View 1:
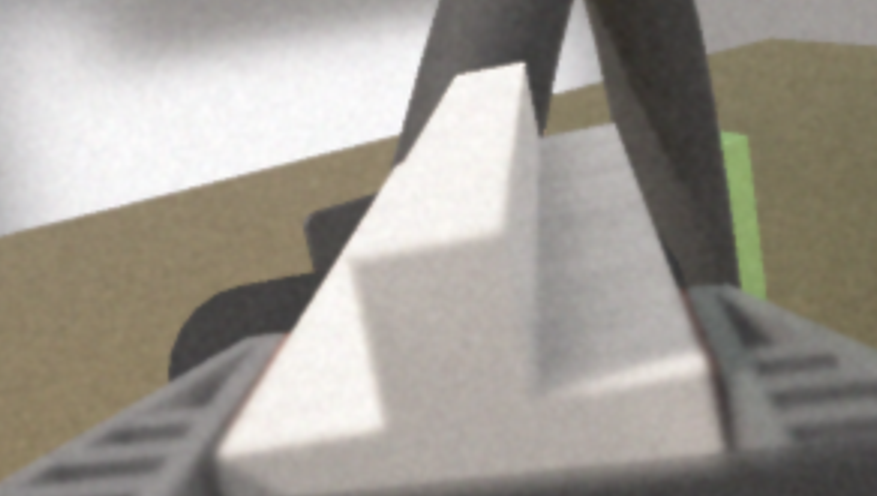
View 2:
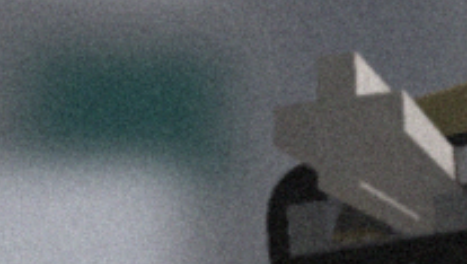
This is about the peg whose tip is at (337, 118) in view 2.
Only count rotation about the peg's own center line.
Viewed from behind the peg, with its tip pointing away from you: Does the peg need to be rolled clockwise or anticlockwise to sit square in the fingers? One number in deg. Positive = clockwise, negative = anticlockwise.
4
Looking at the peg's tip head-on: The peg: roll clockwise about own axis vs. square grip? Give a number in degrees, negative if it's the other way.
4
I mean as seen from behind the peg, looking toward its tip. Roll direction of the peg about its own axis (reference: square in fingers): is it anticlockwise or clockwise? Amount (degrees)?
anticlockwise, 4 degrees
